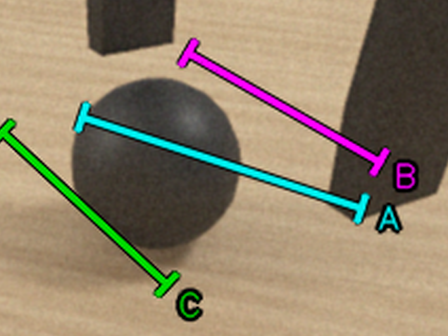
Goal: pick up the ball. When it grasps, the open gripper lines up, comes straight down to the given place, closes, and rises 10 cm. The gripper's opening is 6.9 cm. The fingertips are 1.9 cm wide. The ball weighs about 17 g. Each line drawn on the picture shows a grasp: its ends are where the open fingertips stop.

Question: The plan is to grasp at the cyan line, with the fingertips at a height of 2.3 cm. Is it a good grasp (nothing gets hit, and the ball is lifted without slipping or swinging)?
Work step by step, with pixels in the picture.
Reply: Open fingertips: (82, 117) and (361, 208)
Way in: clear.
The fingers overlap it by 1.5 cm from their tips.
Width at the pads: 3.6 cm
Once gripped, the pads press on it about 10° from head-on.
Weight: about 17 g
Center of mass: (155, 163), 0.3 cm horizontally from the middle of where it's gripped
The pads can hold that.
Answer: Yes
